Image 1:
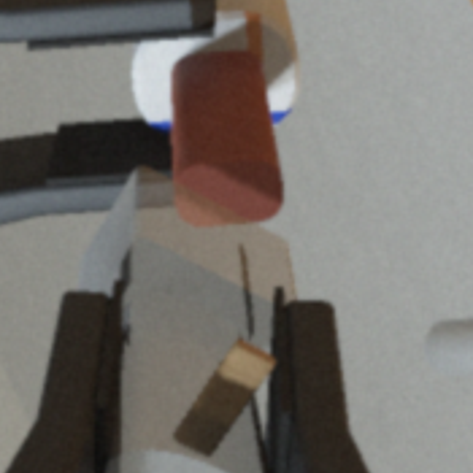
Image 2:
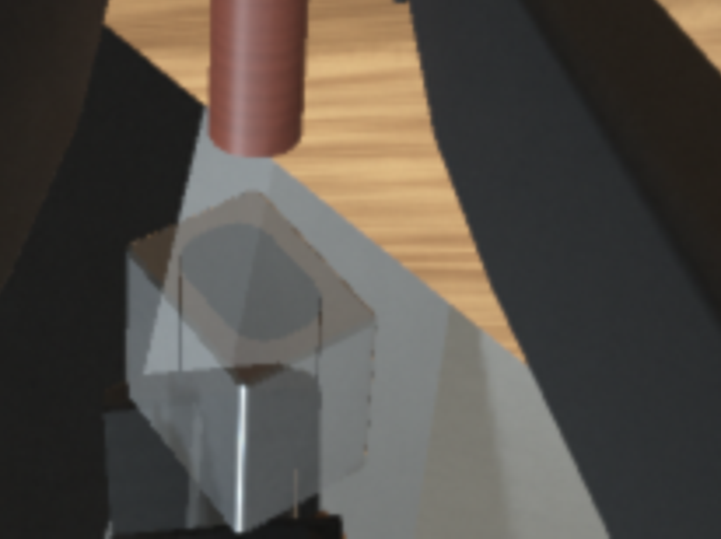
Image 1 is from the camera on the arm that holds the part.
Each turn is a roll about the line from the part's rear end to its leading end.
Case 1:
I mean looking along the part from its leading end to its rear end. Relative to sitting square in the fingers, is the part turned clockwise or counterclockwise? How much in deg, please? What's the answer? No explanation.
Counterclockwise, 28 degrees

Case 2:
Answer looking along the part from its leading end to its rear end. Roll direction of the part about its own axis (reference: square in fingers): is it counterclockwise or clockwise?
Counterclockwise

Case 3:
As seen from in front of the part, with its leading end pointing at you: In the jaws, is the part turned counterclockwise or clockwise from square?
Counterclockwise
